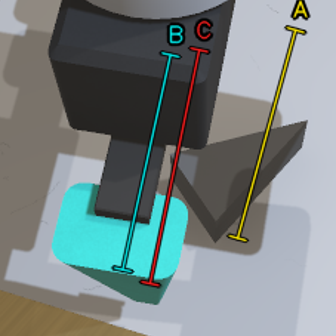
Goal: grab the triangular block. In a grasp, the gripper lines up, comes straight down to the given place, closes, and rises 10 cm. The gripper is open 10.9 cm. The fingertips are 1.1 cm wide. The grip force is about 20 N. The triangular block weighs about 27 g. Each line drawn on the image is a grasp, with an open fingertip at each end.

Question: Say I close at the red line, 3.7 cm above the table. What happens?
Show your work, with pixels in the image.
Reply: Open fingertips: (150, 283) and (199, 50)
Way in: clear.
Between the pads: nothing. They close 0.9 cm short of it.
Answer: The fingers miss it, and close on air.
